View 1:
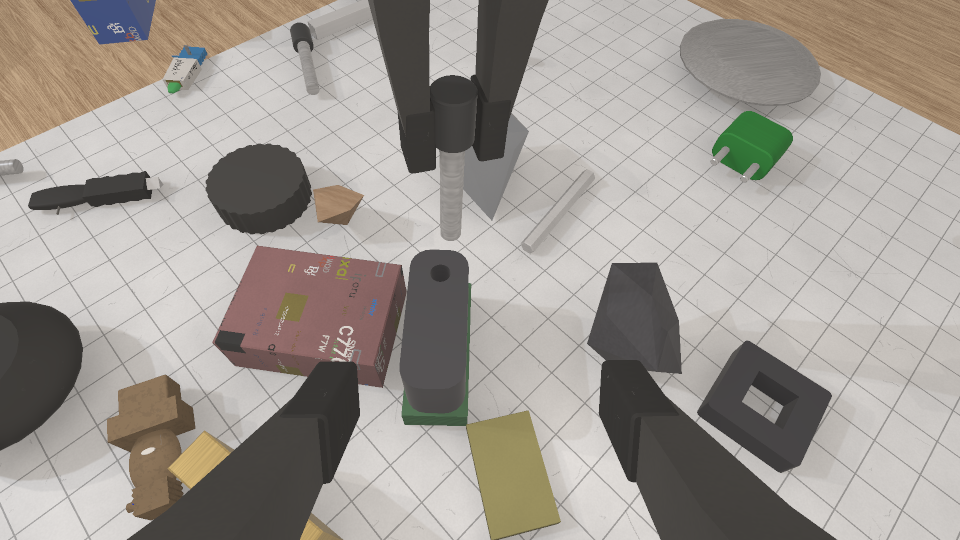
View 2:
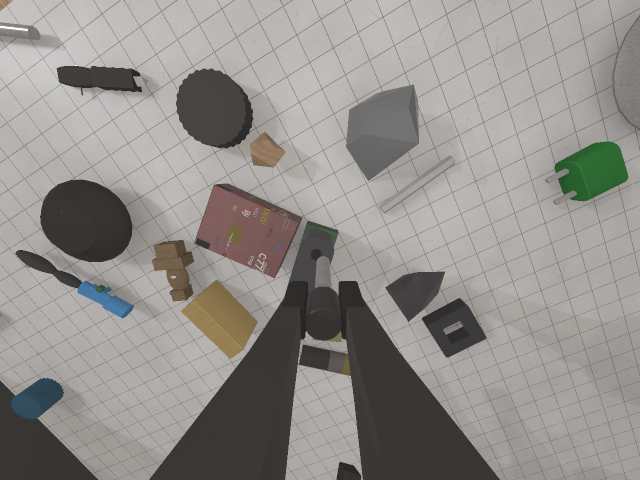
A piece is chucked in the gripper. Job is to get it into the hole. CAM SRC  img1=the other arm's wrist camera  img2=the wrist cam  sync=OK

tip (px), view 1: (450, 232)

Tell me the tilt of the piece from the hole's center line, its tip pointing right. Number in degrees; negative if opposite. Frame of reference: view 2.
-2
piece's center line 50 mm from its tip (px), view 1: (452, 132)
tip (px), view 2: (323, 262)
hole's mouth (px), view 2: (316, 254)
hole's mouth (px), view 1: (440, 273)

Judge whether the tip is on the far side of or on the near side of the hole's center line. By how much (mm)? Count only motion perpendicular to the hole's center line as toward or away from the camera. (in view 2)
near side, 3.4 mm

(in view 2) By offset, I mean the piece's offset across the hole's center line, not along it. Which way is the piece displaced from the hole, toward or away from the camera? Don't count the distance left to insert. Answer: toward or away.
toward
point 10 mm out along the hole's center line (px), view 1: (439, 259)
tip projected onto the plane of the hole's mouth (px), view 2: (324, 251)
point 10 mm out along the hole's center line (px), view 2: (315, 259)
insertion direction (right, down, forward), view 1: [-0.03, 0.54, 0.84]
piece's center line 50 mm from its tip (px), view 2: (323, 303)
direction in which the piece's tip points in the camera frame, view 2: [0.00, -0.25, 0.97]

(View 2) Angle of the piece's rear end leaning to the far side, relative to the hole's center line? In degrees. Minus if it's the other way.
0
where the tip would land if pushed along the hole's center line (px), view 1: (451, 265)

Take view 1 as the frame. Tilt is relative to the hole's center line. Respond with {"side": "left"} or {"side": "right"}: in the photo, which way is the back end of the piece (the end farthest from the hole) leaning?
{"side": "right"}

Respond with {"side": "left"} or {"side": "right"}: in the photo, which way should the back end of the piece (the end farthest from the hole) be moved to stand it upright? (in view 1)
{"side": "left"}

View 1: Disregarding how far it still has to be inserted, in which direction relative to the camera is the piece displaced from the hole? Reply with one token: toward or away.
away

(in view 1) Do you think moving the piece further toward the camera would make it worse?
No
